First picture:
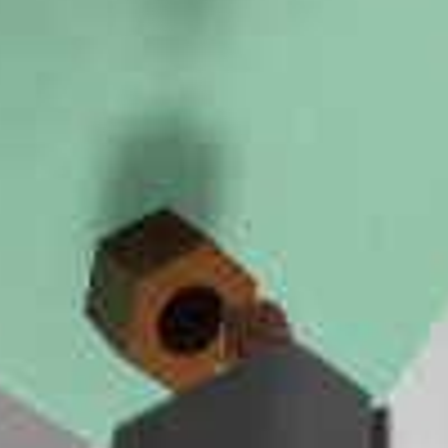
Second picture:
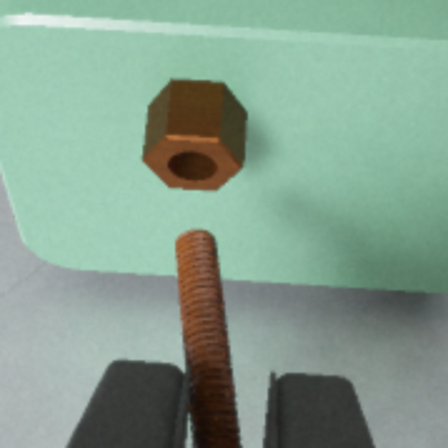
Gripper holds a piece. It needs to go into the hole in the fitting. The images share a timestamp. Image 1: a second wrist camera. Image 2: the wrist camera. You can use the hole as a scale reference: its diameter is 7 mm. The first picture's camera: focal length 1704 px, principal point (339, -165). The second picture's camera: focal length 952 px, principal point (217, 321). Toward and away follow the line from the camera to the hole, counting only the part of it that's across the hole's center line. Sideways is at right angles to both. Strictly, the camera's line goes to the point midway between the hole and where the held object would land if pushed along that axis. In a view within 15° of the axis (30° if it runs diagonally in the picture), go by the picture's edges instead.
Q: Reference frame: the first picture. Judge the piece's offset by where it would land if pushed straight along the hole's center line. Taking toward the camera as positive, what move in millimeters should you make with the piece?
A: -1.7 mm

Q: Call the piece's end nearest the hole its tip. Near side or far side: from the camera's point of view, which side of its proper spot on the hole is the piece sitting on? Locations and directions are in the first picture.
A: Near side

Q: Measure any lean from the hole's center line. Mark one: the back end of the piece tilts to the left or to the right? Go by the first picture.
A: left

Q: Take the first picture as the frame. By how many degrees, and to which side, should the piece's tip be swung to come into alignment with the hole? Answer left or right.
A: 15 degrees, left

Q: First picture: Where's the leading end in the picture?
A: (254, 326)

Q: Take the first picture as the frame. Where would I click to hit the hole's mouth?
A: (191, 320)

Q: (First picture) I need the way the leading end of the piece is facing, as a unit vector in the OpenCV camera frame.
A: [-0.21, -0.24, 0.95]

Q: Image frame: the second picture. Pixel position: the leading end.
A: (195, 242)

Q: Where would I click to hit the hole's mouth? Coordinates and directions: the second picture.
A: (192, 166)

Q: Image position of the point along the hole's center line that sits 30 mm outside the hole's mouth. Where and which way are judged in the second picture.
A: (175, 362)

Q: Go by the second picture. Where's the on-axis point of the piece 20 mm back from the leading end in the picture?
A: (207, 356)

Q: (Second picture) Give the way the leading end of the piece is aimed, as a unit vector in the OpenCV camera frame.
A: [-0.09, -0.76, 0.64]

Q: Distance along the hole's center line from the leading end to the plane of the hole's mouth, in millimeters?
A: 10.2 mm

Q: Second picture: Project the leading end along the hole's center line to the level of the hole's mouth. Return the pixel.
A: (200, 181)

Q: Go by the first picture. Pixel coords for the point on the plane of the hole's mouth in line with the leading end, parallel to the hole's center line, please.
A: (207, 281)

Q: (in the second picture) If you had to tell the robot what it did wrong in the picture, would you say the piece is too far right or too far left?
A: I'd say it's too far right.

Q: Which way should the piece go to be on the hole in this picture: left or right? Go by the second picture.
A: left
